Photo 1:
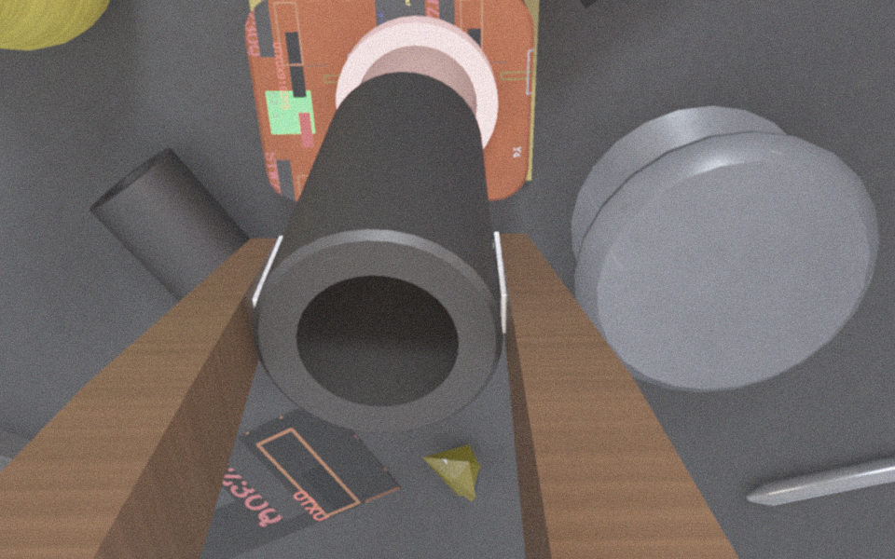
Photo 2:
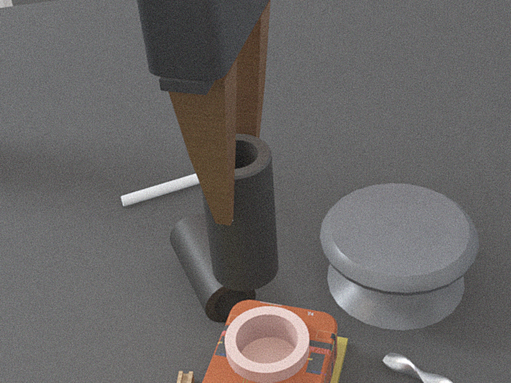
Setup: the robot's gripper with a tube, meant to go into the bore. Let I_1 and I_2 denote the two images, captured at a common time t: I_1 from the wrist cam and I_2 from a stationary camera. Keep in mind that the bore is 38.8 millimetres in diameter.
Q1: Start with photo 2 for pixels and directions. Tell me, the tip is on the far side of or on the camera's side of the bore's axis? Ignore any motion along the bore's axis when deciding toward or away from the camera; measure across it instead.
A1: Far side
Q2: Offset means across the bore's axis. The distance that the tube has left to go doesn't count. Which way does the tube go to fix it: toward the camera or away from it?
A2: Toward the camera, 2.9 mm.
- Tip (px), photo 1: [405, 149]
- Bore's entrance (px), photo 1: [417, 106]
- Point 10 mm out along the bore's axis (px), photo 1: [415, 116]
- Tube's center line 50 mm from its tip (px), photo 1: [391, 247]
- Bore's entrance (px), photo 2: [266, 338]
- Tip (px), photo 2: [245, 266]
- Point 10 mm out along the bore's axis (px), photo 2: [265, 327]
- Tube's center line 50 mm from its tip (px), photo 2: [238, 199]
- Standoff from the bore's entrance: 60.9 mm
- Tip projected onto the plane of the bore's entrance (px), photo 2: [252, 335]
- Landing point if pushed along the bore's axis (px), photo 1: [415, 78]
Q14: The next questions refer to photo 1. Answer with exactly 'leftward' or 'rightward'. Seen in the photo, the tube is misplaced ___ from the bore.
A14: leftward
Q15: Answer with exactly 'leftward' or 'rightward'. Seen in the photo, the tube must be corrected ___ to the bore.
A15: rightward
